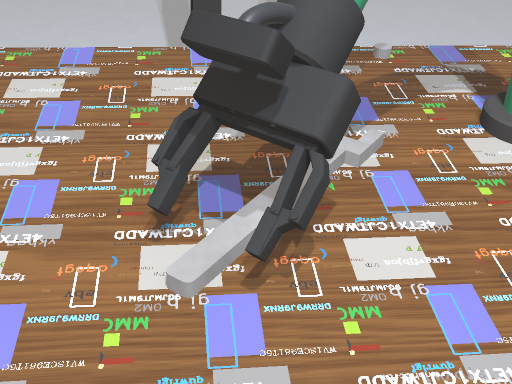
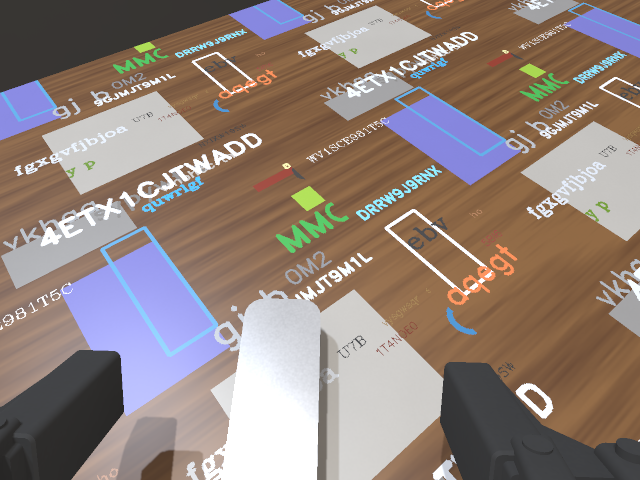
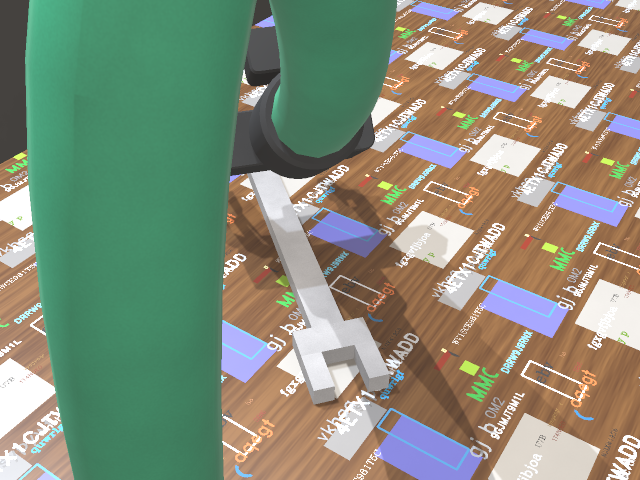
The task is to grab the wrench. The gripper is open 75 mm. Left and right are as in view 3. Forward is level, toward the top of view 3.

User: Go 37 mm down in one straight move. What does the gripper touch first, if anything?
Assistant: The table
